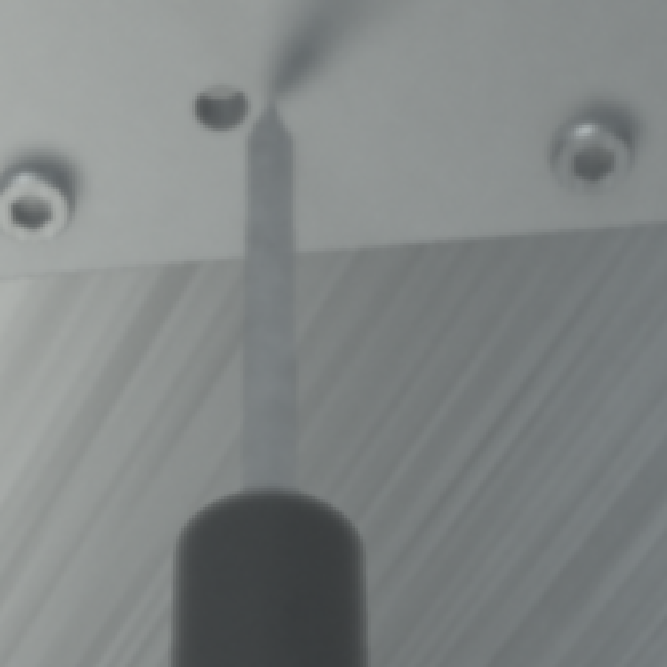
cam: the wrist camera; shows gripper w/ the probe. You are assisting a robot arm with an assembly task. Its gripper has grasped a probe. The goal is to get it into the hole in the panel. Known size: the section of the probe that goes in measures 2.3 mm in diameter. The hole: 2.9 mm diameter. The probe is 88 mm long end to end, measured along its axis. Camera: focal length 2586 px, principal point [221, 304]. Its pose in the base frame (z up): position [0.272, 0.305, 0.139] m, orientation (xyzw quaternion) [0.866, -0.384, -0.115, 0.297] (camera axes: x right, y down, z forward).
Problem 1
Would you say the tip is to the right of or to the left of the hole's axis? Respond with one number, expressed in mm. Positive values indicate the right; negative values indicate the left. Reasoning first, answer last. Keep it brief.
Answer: Tip at [270, 104], hole at [221, 107]
Gap along the axis ≈ 0.2 mm
Pushed straight in, it lands at [270, 102]
Its miss has a component of 48.8 px to the right
Scale that way ≈ 19.22 px/mm
Offset = 48.8 / 19.22 = 2.5 mm
Final answer: 2.5
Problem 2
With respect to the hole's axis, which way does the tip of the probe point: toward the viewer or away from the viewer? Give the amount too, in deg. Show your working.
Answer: Tip at [270, 104]
30 mm back along its center line: [269, 499]
If it were straight, that would be at [301, 484]
The difference has a component of 12.9 px away from the viewer
At about 17.56 px/mm, that's 12.9 / 17.56 = 0.7 mm
Its rear end leans asin(0.7 / 30) = 1° that way, so its tip points toward the viewer
Final answer: toward, 1 degree
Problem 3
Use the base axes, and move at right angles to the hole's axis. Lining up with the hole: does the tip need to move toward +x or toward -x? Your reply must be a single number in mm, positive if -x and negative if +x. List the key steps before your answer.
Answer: Move to the right ≈ -2.5 mm, along [0.72, -0.69, 0.00]
Move away from the viewer ≈ 0.1 mm, along [-0.69, -0.72, 0.00]
x: -2.5 × 0.72 + 0.1 × -0.69 = -1.9 mm
Final answer: 1.9
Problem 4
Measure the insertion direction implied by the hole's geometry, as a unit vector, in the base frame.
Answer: [0.00, 0.00, -1.00]
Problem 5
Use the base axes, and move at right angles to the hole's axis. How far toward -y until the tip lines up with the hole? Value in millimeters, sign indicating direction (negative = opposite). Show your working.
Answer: Move to the right ≈ -2.5 mm, along [0.72, -0.69, 0.00]
Move away from the viewer ≈ 0.1 mm, along [-0.69, -0.72, 0.00]
y: -2.5 × -0.69 + 0.1 × -0.72 = 1.7 mm
Final answer: -1.7
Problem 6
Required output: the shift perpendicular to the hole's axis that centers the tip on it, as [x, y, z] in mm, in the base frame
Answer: [-1.9, 1.7, 0.0]
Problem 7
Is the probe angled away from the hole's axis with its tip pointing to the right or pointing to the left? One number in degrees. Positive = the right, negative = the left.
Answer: 3
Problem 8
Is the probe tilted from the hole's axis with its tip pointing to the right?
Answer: yes
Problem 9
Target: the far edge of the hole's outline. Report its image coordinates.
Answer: [223, 130]
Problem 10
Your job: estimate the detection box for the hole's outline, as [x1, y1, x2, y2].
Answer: [194, 84, 248, 130]
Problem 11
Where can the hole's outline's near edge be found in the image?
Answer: [219, 84]
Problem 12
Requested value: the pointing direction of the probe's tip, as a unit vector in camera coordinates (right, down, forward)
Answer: [0.02, -0.63, 0.78]
